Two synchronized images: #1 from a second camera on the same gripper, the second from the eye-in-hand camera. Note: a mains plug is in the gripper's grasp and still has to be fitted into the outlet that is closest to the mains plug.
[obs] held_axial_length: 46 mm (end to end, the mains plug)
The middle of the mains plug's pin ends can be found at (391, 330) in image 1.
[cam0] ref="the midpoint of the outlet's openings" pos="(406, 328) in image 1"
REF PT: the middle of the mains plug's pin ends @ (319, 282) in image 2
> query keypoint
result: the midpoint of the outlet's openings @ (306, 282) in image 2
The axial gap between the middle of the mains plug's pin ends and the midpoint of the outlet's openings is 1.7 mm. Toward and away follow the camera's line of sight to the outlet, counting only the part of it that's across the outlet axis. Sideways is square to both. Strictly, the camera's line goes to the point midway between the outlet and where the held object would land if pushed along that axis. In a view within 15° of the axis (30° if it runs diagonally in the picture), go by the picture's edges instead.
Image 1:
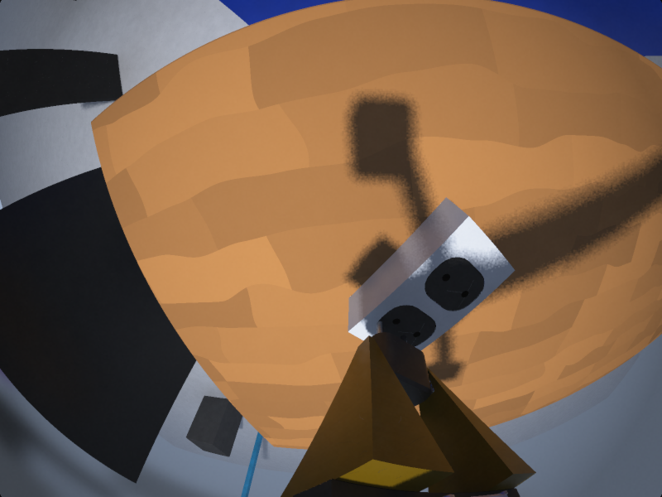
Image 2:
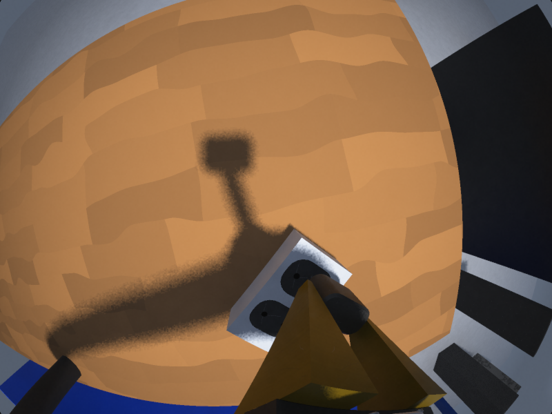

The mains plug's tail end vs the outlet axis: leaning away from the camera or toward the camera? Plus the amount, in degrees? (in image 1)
Toward, 2°

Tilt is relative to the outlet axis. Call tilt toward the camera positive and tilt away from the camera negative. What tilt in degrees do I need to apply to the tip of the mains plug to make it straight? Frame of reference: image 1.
+2°

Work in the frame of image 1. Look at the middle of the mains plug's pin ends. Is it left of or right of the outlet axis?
Left

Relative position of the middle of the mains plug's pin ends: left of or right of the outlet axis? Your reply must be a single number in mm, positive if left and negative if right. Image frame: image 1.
9.4

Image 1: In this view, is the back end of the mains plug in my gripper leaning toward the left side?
Yes

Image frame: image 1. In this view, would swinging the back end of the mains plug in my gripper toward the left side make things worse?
Yes
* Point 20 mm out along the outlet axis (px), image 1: (412, 352)
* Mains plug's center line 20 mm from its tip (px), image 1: (394, 354)
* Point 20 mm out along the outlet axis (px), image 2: (312, 294)
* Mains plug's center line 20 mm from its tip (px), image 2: (328, 295)
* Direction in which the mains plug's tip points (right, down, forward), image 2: [-0.11, -0.11, 0.99]
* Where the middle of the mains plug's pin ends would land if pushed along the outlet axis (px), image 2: (319, 281)
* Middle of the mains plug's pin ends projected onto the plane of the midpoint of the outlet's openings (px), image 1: (391, 328)

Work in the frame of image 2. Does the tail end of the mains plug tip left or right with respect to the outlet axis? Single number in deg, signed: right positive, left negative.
1
